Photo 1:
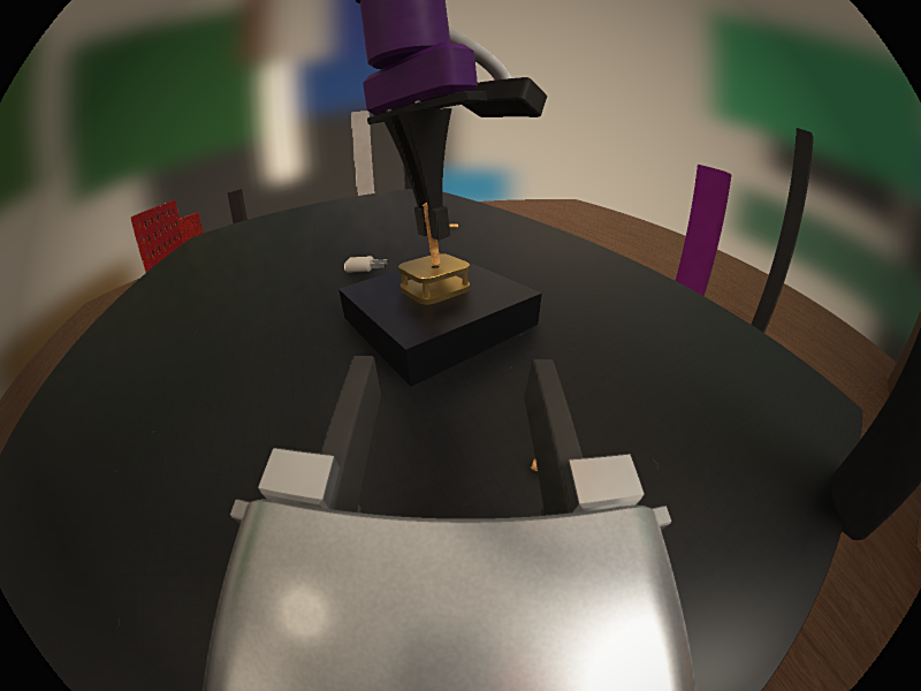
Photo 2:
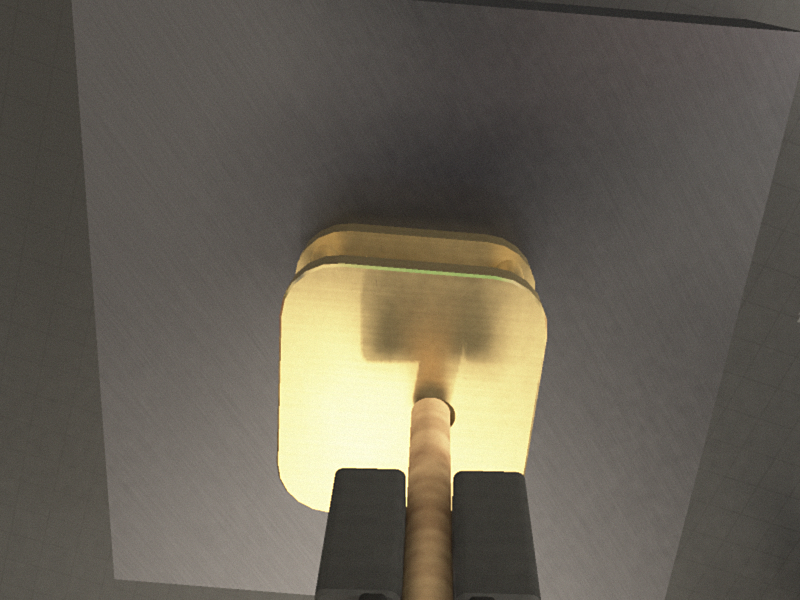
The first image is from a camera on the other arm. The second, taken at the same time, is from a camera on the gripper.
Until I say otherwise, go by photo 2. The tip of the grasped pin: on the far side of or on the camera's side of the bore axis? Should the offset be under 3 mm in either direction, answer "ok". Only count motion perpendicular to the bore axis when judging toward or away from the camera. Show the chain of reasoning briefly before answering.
Photo 2: tip at (430, 411), bore at (435, 416)
Photo 1: tip at (436, 263), bore at (435, 266)
Let g be the gap along the axis, d the offset away from photo 2's camera, and s the offset to the right in photo 2
s ≈ -0.9 mm
In photo 2 it looks -0.8 mm out along the axis: 0.51 g + 0.86 d + 0.01 s = -0.8
In photo 1 it looks 2.4 mm out along the axis: 0.94 g - 0.22 d - 0.27 s = 2.4
Solving: g = 1.8 mm, d = -2.0 mm
Final answer: ok

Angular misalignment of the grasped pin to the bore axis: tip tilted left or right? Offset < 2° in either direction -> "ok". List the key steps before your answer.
Tip at (430, 411)
30 mm back along its center line: (428, 542)
If it were straight, that would be at (431, 523)
The difference has a component of 2.9 px left
At about 7.33 px/mm, that's 2.9 / 7.33 = 0.4 mm
Its back end leans asin(0.4 / 30) = 1° that way, so its tip points right
Final answer: ok

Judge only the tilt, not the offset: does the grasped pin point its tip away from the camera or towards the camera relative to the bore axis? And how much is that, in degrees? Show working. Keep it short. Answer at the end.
If it were straight, the grasped pin would be seen about 30° from end-on
It's seen about 36° from end-on
Its back end leans 36 - 30 = 6° away from the camera, so its tip points towards the camera
Final answer: 6° towards
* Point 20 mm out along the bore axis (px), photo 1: (434, 242)
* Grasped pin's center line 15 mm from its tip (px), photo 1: (433, 246)
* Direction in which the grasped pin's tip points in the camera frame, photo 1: [0.10, 0.78, 0.61]
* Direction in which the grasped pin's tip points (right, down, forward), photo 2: [0.04, -0.49, 0.87]
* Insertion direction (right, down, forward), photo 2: [0.03, -0.39, 0.92]
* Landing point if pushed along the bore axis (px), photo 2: (430, 406)
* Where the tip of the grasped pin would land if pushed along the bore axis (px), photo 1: (436, 265)
